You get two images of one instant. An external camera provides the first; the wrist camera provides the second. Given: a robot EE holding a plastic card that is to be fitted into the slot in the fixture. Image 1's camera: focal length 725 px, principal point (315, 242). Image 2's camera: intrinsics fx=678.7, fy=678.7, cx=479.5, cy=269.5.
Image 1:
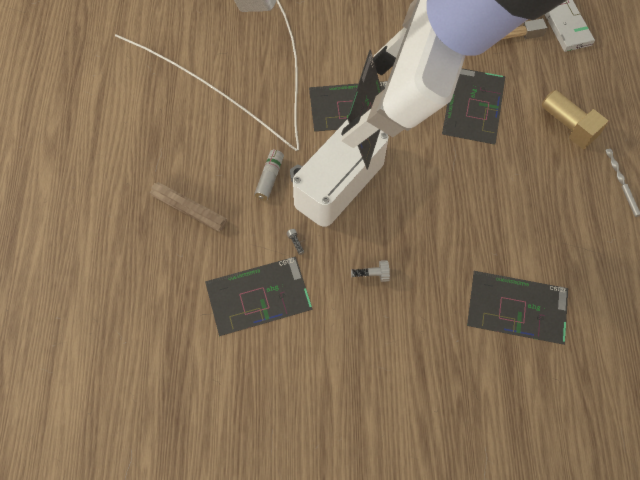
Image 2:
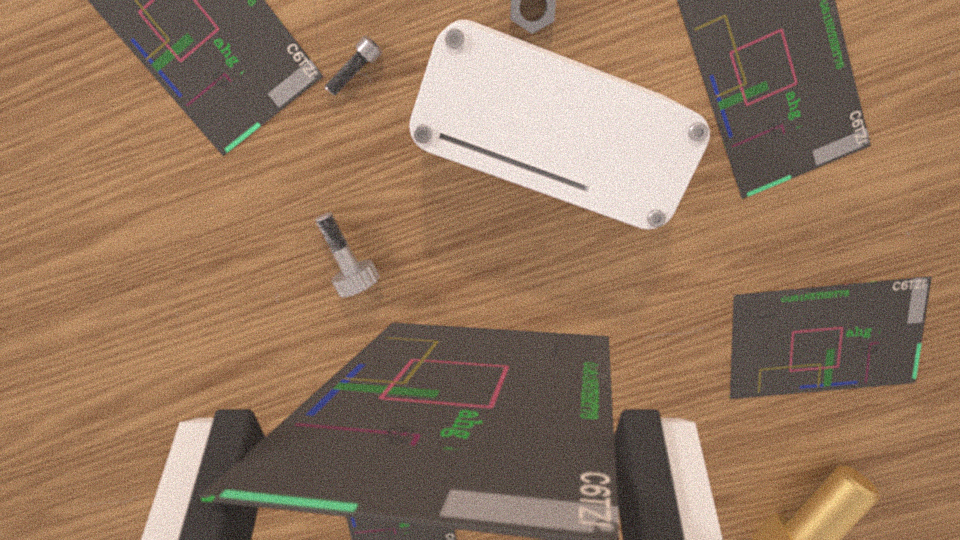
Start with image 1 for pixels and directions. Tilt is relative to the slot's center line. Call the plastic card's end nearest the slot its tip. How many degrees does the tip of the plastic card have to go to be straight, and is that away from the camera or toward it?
8°, toward the camera
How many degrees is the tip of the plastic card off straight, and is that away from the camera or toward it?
8°, away from the camera
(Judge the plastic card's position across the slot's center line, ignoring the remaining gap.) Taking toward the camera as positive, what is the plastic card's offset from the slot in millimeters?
12 mm
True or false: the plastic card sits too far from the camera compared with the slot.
False
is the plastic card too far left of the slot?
no
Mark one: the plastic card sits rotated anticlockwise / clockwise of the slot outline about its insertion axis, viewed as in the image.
anticlockwise
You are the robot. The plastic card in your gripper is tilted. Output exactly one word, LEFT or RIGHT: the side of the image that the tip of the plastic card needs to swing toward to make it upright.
LEFT
